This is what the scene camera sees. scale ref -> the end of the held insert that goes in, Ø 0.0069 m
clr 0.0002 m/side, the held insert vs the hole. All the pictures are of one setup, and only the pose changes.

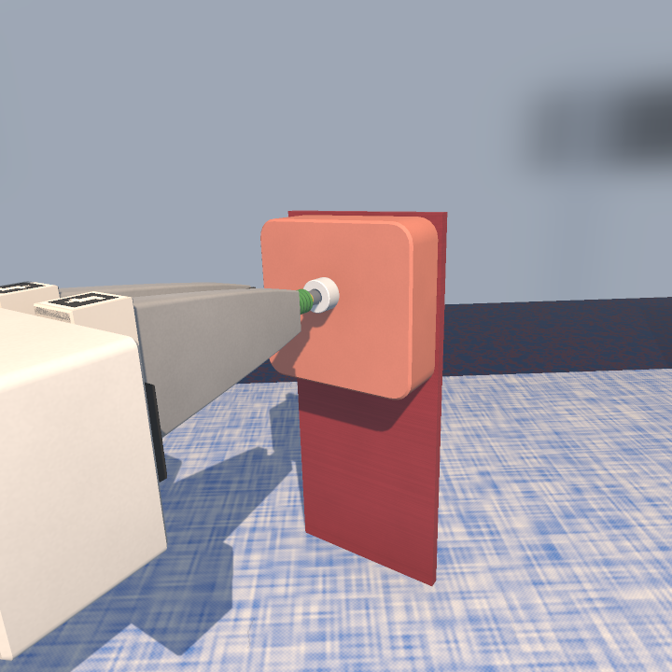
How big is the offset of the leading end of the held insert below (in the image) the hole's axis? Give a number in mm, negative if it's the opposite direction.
0.0

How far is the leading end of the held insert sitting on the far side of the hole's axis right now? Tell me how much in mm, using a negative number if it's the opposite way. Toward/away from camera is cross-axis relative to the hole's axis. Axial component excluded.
0.1
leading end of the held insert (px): [314, 296]
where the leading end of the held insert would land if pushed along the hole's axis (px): [315, 296]

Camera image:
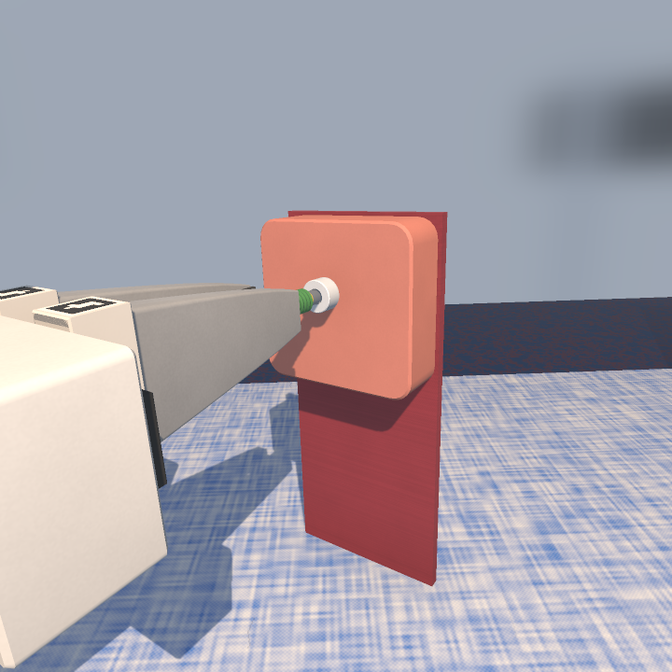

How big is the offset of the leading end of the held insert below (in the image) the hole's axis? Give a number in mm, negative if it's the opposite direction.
-0.1

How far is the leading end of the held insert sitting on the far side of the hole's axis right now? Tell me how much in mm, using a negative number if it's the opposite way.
0.0
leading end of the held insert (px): [314, 296]
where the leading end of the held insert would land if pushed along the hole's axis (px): [315, 296]

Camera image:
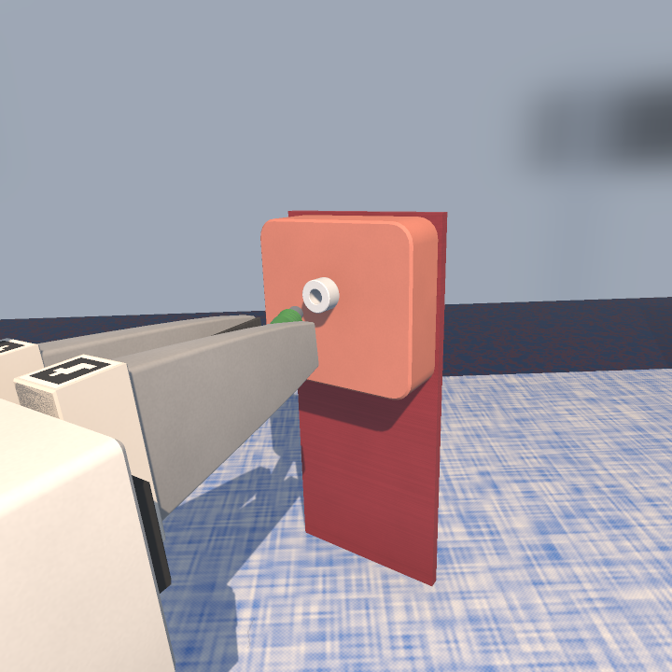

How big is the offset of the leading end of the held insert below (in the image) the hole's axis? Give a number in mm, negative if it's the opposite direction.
4.0
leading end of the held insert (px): [295, 312]
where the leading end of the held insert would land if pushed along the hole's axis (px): [317, 305]
